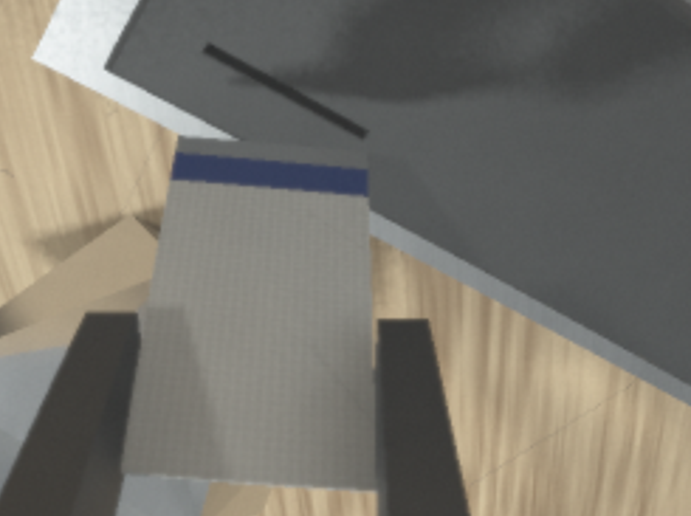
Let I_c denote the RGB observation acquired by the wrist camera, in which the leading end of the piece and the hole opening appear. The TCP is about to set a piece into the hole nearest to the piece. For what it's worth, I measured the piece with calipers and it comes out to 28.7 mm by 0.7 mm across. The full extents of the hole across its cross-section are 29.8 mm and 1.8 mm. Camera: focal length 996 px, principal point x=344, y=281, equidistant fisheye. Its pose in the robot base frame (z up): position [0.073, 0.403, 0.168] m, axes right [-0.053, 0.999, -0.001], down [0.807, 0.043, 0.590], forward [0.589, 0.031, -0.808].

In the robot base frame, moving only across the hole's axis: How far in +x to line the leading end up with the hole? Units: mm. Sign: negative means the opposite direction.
-3.2
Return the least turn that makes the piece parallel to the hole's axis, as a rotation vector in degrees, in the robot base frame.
[1, -11, 0]
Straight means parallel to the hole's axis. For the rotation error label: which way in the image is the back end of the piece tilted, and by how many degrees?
Right, 2°
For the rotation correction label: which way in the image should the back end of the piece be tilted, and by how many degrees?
Left, 2°
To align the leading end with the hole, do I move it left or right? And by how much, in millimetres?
Right, 1.3 mm
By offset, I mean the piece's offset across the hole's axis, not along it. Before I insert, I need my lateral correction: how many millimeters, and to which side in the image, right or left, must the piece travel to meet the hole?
1.3 mm, right
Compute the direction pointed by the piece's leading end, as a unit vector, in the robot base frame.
[-0.18, -0.02, -0.98]
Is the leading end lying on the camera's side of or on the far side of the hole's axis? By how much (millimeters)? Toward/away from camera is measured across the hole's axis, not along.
Far side, 3.4 mm
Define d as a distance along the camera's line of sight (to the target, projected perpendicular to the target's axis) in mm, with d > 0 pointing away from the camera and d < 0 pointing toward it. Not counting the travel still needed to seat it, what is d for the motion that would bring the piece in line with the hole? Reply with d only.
-3.4
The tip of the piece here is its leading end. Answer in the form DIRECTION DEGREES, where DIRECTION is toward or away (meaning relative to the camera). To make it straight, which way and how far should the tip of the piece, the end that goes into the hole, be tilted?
away 10
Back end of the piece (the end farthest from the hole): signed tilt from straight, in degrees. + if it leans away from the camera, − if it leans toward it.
10°
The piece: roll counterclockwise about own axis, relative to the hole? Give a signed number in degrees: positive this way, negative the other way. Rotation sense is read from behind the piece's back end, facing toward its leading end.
25
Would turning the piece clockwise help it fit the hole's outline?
Yes.
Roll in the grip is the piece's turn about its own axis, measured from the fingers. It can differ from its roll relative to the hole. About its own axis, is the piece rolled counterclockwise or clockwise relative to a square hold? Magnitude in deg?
Clockwise, 6 degrees
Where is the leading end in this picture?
x=272, y=145
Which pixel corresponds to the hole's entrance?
x=287, y=92
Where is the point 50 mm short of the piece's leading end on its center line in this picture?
x=253, y=418
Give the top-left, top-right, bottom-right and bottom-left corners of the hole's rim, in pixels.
x=208, y=43, x=369, y=132, x=363, y=140, x=203, y=52
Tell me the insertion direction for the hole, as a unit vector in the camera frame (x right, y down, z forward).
[0.00, -0.59, 0.81]
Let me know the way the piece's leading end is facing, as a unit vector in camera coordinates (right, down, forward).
[0.00, -0.73, 0.69]
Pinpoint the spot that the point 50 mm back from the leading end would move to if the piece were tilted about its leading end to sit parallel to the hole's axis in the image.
x=245, y=363
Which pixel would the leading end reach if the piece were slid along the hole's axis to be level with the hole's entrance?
x=277, y=110
